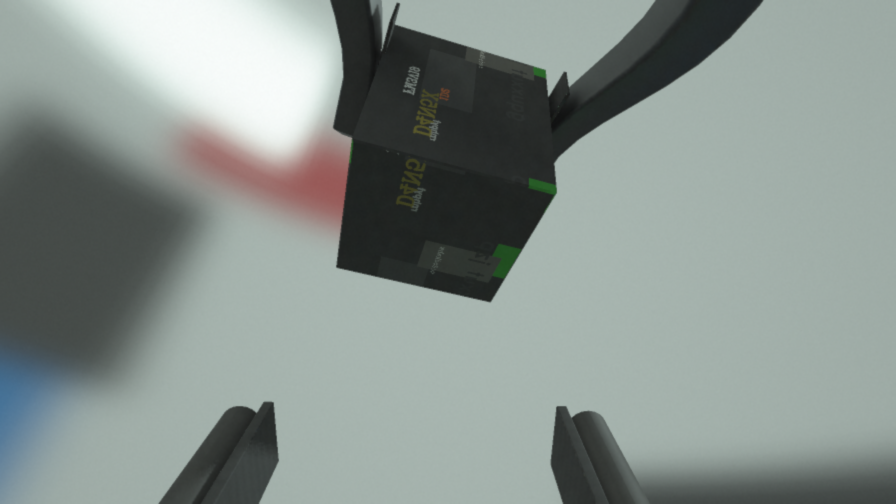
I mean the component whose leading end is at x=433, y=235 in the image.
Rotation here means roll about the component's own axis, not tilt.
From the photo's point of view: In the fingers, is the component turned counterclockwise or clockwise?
counterclockwise
